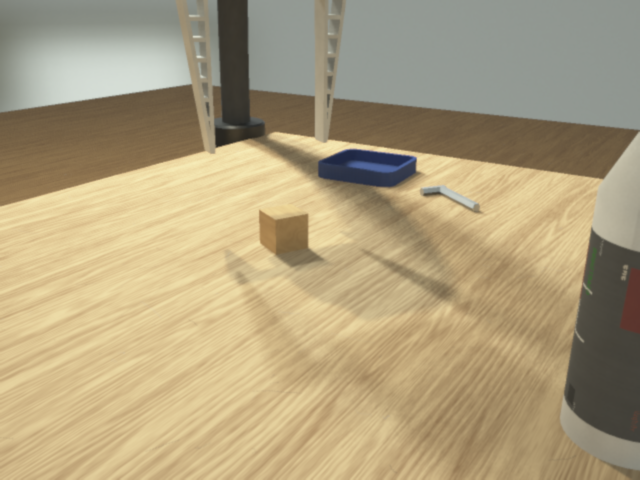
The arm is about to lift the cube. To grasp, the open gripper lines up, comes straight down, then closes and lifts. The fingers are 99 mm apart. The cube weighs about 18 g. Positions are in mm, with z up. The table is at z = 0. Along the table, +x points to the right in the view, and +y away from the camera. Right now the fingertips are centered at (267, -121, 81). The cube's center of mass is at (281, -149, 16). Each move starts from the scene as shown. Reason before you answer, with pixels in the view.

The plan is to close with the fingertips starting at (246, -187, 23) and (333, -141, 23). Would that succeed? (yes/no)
Open fingertips: (237, 235) and (343, 217)
Their height above the table: 23 mm
Way in: clear.
The fingers overlap it by 8 mm from their tips.
Width at the pads: 31 mm
Once gripped, the pads press on it head-on.
Weight: about 18 g
Center of mass: (283, 228), 14 mm horizontally from the middle of where it's gripped
The pads can hold that.
Answer: yes

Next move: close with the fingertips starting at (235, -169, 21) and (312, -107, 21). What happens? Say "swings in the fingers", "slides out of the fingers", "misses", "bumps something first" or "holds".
Open fingertips: (226, 229) and (319, 207)
Their height above the table: 21 mm
Way in: clear.
The fingers overlap it by 10 mm from their tips.
Width at the pads: 32 mm
Once gripped, the pads press on it head-on.
Weight: about 18 g
Center of mass: (283, 228), 12 mm horizontally from the middle of where it's gripped
The pads can hold that.
Answer: holds

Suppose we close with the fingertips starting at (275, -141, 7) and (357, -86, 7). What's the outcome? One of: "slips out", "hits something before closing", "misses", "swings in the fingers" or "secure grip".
Open fingertips: (277, 234) and (366, 215)
Their height above the table: 7 mm
Way in: a finger hits the cube at (277, 212).
Answer: hits something before closing
